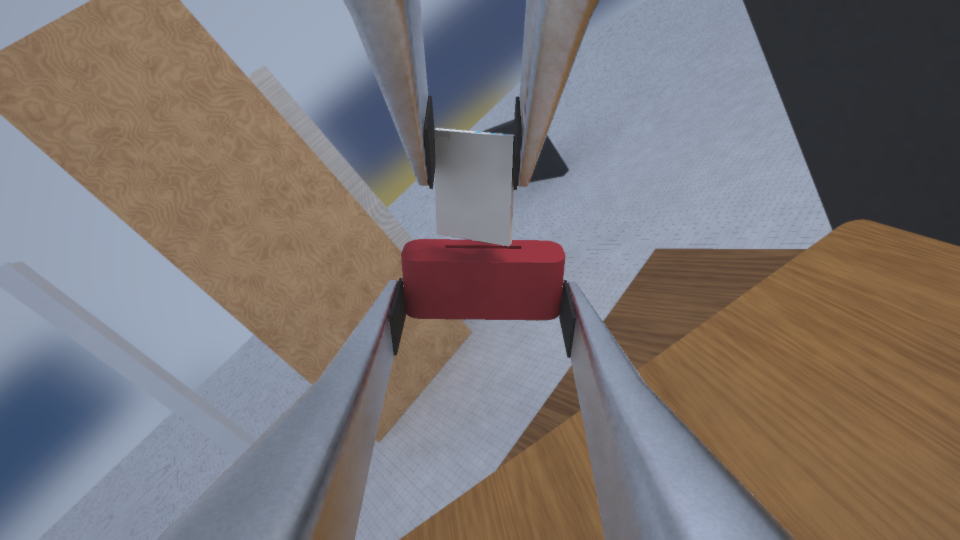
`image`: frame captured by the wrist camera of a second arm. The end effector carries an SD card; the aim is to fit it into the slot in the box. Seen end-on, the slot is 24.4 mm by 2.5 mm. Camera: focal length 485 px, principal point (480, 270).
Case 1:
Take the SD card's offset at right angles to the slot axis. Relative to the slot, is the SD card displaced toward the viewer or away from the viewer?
Toward the viewer
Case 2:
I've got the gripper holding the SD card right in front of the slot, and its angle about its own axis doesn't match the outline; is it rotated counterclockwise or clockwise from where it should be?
It's rotated 22° clockwise from where it should be.
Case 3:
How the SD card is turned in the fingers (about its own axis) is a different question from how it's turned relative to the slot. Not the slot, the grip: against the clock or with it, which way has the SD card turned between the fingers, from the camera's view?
with
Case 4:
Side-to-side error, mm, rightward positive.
-3 mm
